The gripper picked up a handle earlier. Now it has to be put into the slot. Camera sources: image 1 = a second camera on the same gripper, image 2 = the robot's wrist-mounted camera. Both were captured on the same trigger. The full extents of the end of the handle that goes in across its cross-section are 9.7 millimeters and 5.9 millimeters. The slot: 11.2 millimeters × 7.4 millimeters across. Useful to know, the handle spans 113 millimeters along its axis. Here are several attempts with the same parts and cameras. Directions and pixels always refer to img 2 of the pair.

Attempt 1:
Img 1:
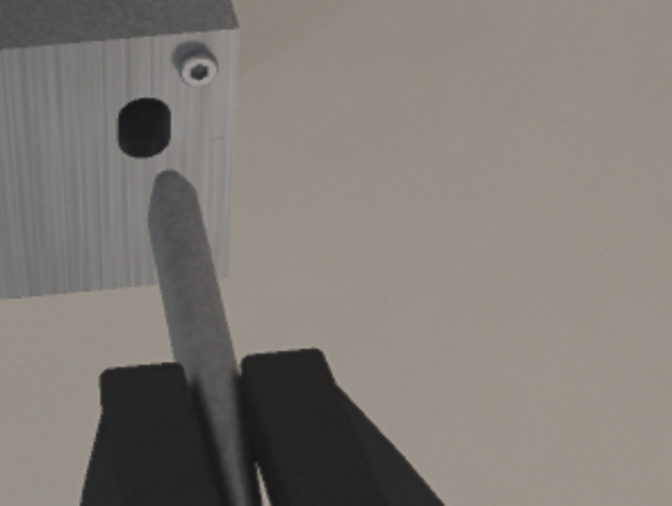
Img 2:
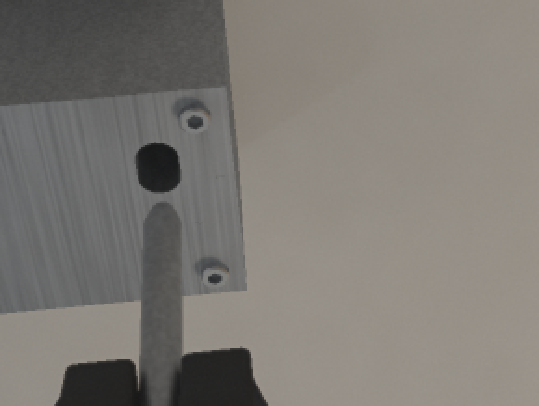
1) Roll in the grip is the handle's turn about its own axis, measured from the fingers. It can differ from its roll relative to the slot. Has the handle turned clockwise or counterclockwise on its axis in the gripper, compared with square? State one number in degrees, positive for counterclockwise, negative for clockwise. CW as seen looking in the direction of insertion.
-6
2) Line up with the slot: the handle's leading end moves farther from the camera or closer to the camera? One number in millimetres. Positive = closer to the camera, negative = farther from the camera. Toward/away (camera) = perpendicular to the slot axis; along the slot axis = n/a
-2
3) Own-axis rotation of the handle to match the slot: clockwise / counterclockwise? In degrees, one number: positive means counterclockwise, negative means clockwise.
+6
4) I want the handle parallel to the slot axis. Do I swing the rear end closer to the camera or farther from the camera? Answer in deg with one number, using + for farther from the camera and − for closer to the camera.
0

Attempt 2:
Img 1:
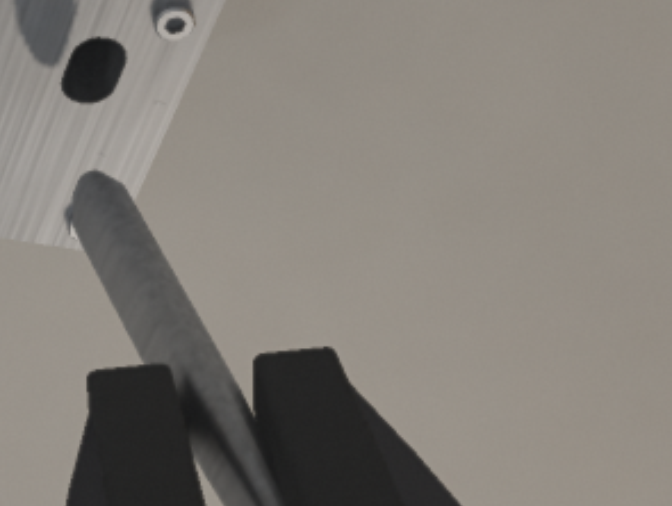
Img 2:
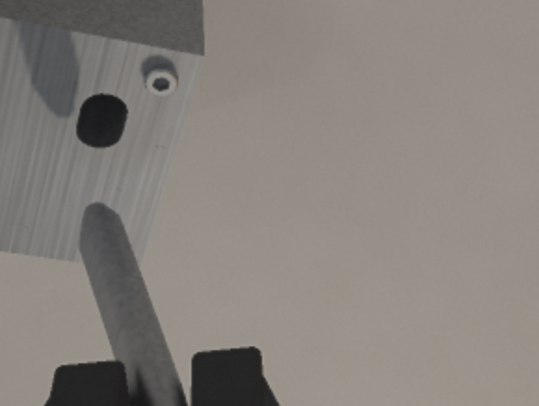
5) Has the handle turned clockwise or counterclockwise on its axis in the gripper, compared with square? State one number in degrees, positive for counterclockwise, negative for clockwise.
-20
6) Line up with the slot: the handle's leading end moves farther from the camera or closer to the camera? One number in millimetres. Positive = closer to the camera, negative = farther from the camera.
+10
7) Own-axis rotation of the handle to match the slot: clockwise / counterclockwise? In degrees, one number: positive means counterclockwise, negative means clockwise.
0
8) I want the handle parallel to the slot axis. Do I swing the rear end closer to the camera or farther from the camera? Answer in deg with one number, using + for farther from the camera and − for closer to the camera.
-1

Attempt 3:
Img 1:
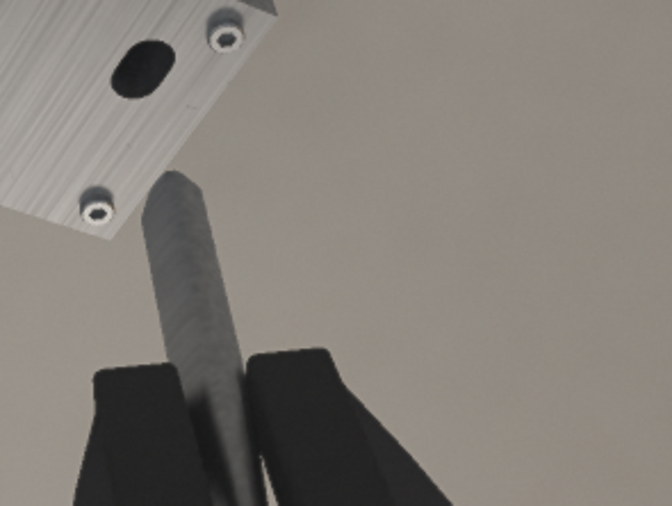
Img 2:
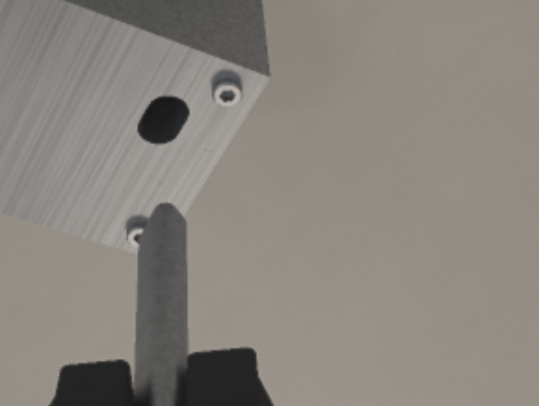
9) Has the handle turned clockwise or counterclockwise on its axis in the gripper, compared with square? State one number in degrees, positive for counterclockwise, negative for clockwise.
-31
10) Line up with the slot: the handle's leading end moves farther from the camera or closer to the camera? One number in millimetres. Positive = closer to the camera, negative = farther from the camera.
0
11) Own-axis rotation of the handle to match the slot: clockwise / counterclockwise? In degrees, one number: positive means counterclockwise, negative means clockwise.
0
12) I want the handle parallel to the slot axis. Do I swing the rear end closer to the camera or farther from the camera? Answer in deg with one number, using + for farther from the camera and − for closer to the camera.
0

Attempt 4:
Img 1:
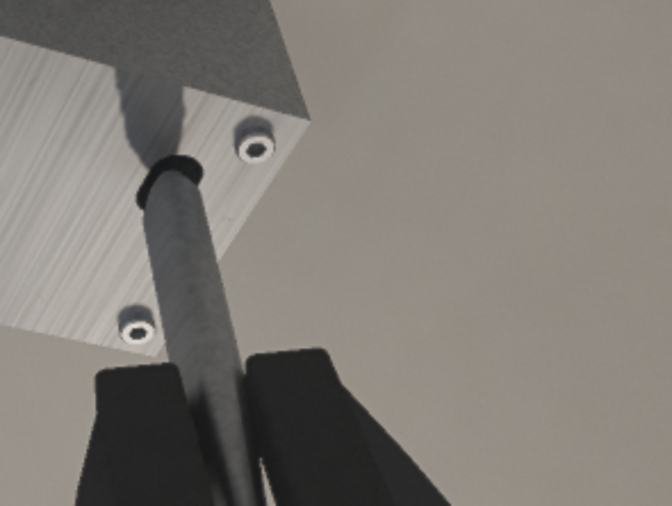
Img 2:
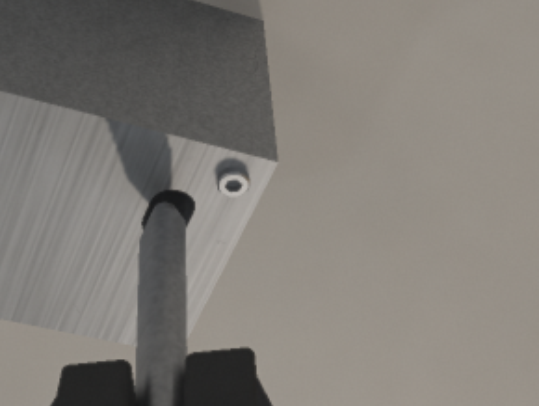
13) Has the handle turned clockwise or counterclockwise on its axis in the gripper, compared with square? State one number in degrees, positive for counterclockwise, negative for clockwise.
-25
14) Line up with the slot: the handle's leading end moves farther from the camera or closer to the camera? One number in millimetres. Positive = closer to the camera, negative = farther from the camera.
-2
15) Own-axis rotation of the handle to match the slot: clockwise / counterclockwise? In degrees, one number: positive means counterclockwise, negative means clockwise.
0
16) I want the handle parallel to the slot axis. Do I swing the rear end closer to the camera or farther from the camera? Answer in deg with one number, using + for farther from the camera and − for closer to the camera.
0

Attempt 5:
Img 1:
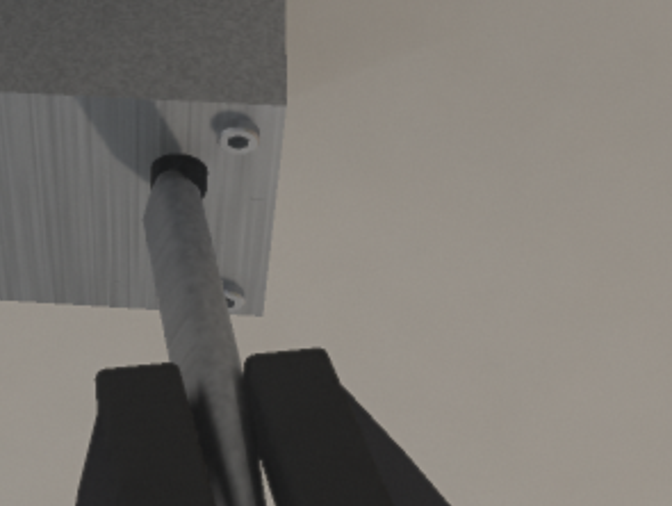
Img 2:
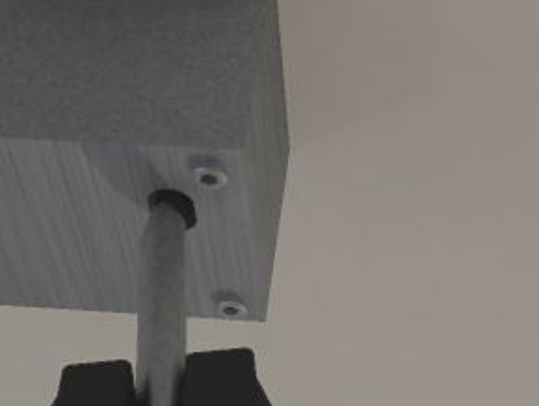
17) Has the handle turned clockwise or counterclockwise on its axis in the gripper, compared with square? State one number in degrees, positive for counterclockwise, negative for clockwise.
-23
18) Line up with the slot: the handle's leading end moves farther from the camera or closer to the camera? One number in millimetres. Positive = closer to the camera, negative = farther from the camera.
+1
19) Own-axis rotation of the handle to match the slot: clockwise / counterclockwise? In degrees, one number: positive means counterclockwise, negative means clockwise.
+23
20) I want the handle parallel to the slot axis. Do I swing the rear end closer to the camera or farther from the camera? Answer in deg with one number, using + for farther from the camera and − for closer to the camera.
+12
